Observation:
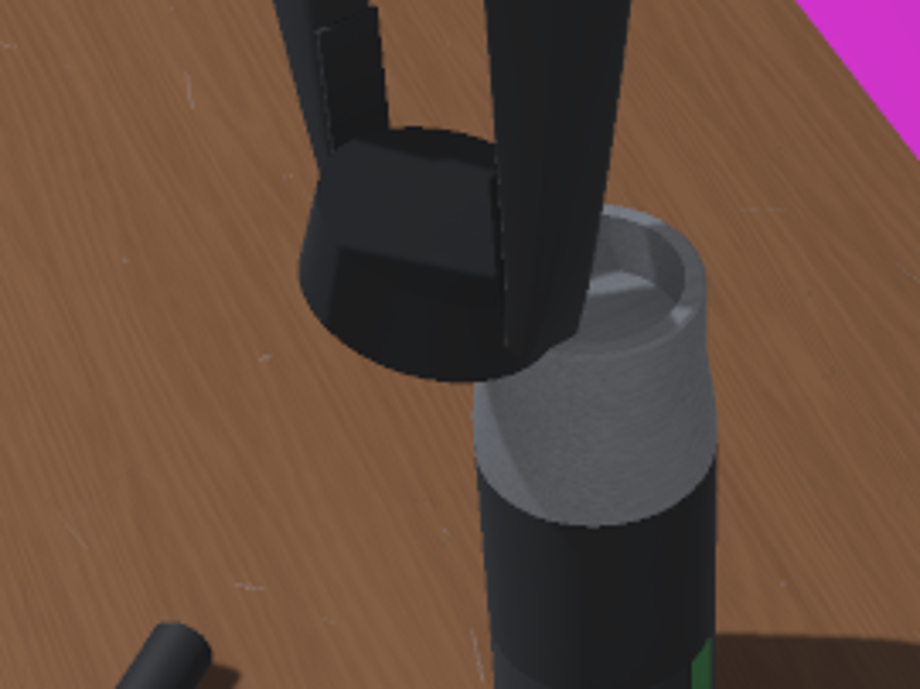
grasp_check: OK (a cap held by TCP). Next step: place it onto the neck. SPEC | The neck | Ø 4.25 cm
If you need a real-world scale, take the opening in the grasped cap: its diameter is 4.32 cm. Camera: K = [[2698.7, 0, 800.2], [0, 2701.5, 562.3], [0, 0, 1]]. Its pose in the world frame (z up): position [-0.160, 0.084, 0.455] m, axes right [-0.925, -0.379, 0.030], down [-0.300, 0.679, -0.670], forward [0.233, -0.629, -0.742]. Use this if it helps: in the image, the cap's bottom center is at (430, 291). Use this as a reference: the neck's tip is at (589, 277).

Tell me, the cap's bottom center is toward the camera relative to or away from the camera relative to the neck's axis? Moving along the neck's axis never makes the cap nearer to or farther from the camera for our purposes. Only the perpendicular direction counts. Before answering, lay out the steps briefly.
Bottom at (430, 291), neck at (589, 277)
Gap along the axis ≈ 14.8 mm
Pushed straight on, it lands at (436, 353)
Its miss has a component of 67.8 px toward the camera
Scale that way ≈ 3.81 px/mm
Offset = 67.8 / 3.81 = 17.8 mm
Final answer: toward
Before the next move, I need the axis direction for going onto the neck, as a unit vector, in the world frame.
[0.00, 0.00, -1.00]
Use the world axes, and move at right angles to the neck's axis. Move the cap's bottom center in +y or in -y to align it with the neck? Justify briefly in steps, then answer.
Move right ≈ 28.1 mm, along [-0.88, -0.48, 0.00]
Move away from the camera ≈ 17.8 mm, along [0.48, -0.88, 0.00]
y: 28.1 × -0.48 + 17.8 × -0.88 = -29.2 mm
Final answer: -y
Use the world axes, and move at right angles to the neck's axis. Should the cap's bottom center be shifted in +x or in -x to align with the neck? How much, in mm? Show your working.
Move right ≈ 28.1 mm, along [-0.88, -0.48, 0.00]
Move away from the camera ≈ 17.8 mm, along [0.48, -0.88, 0.00]
x: 28.1 × -0.88 + 17.8 × 0.48 = -16.2 mm
Final answer: -x, 16.2 mm
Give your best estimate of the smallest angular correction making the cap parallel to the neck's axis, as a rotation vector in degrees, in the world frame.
[-9, 14, 0]
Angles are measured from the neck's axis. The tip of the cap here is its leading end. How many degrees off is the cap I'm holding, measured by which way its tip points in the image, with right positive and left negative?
-16°
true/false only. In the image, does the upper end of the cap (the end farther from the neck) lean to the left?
false
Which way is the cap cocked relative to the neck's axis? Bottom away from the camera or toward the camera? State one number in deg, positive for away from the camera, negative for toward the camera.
-1
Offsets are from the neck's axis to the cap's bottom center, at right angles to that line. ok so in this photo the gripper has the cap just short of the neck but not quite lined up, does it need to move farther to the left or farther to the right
farther to the right
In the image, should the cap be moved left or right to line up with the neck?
Right
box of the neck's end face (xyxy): [478, 204, 701, 354]
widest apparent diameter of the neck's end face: 223 px
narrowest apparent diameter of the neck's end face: 149 px
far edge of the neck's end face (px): (583, 204)
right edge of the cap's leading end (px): (560, 311)
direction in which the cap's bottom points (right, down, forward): [-0.30, 0.67, 0.67]
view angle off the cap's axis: 50 degrees
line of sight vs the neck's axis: 48 degrees
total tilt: 16 degrees
